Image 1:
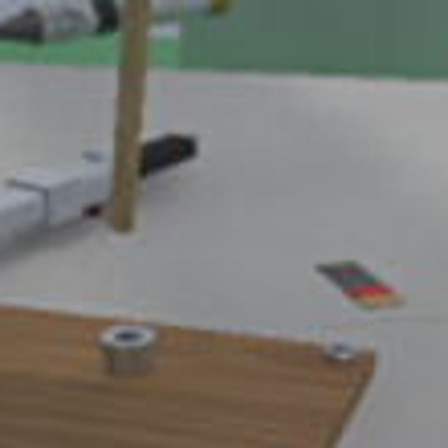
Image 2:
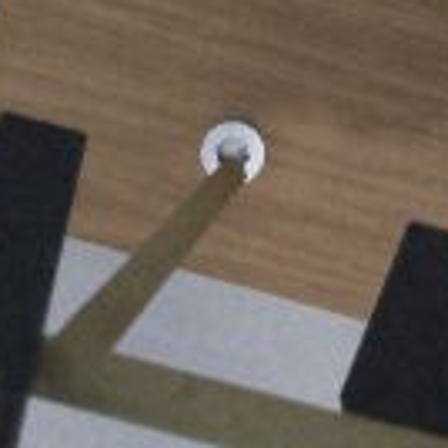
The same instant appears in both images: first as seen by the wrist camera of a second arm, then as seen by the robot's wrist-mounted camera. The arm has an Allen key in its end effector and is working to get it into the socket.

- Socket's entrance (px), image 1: (128, 335)
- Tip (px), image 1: (120, 229)
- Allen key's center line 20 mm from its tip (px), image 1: (129, 109)
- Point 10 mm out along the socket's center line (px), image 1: (125, 280)
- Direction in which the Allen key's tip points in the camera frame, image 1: [-0.12, 0.84, 0.52]
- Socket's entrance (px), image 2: (232, 153)
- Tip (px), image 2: (231, 172)
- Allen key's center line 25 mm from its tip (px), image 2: (201, 207)
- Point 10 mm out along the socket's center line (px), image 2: (231, 167)
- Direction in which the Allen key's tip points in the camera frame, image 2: [0.14, -0.24, 0.96]
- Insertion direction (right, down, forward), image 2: [0.02, -0.29, 0.96]
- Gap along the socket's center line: 19 mm
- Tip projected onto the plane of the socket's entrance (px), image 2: (234, 144)
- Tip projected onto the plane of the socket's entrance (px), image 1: (126, 338)

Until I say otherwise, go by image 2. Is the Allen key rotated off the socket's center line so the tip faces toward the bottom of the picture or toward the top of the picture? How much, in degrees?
Down, 3°

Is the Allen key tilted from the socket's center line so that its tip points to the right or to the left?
Right

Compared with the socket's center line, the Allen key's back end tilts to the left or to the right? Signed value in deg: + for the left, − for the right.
7

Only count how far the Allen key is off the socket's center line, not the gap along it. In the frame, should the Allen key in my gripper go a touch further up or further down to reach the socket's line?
down
